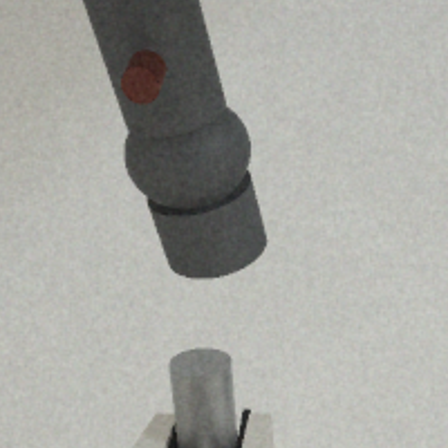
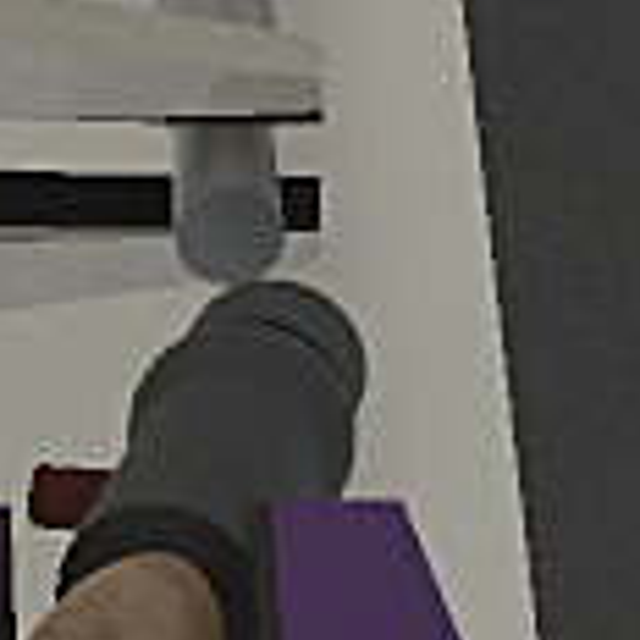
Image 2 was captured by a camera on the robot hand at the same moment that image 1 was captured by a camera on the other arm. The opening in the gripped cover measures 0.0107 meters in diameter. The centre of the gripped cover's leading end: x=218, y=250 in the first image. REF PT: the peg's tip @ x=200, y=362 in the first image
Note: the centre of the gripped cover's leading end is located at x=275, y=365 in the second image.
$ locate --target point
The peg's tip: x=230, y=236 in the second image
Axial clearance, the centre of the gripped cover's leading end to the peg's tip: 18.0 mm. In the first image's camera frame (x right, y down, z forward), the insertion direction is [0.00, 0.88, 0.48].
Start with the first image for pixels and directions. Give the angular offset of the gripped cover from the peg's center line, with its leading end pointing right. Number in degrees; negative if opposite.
11

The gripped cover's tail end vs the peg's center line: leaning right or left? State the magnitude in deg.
Left, 11 degrees

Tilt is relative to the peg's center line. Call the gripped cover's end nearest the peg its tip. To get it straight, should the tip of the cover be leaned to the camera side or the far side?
Lean it 10° to the camera side.

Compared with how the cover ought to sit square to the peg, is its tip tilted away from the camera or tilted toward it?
Away from the camera

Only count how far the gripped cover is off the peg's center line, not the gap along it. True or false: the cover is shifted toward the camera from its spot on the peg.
False

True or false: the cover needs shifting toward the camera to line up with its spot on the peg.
True
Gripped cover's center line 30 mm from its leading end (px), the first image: x=161, y=65
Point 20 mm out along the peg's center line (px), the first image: x=189, y=246
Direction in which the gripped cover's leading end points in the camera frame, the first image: [0.15, 0.75, 0.65]
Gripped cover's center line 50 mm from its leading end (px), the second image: x=155, y=613
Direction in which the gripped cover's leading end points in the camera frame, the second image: [0.20, -0.25, 0.95]
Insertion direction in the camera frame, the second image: [-0.01, -0.40, 0.92]
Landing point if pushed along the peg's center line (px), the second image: x=266, y=273
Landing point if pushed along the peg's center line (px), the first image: x=226, y=352
